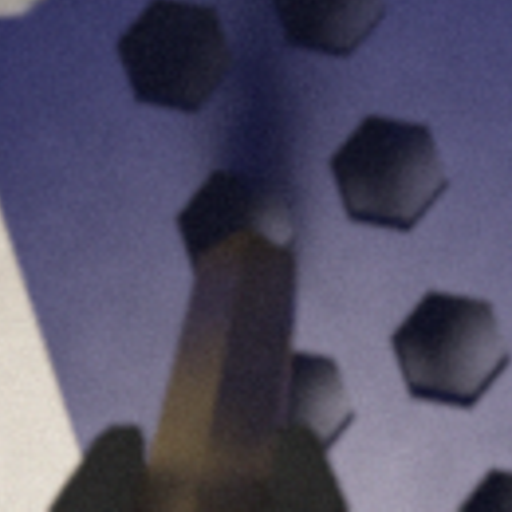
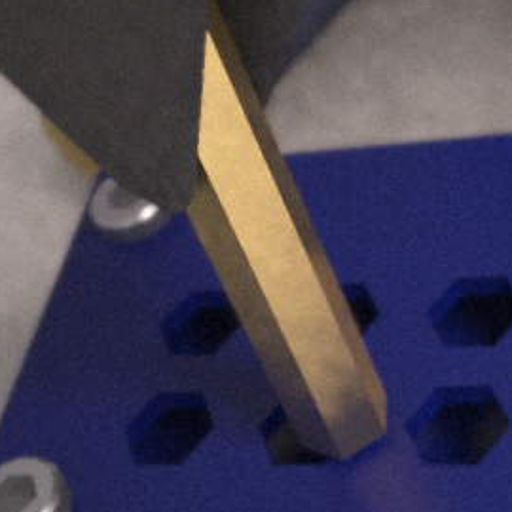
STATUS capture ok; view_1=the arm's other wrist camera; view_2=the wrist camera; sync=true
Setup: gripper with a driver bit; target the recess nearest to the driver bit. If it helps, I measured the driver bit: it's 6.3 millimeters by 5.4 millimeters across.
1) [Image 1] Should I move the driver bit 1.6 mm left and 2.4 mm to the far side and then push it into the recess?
No. That move goes the wrong way. Tilt the driver bit's tail end 2° left and 2° to the far side, pivoting on its tip. Twist it 20° counterclockwise, as seen from its tail end. Move the driver bit 1.6 mm left and 2.4 mm to the near side. Then guide it straight in.
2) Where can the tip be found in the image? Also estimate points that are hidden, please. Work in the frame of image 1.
(248, 282)
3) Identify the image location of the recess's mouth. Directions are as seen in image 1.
(234, 229)
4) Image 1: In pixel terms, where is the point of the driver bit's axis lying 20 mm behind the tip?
(215, 466)
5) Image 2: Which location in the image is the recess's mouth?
(306, 426)
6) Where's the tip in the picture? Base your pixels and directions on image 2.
(346, 424)
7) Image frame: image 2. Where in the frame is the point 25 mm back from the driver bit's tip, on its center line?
(211, 132)
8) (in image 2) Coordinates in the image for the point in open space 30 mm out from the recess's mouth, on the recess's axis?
(129, 89)
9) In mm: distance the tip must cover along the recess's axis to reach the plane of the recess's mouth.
0.3 mm
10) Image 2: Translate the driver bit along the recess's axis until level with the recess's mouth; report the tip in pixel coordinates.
(347, 427)
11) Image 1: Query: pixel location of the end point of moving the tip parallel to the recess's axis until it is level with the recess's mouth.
(249, 280)
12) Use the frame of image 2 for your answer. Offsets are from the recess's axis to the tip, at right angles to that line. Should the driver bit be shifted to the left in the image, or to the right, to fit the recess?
It should be shifted to the left.
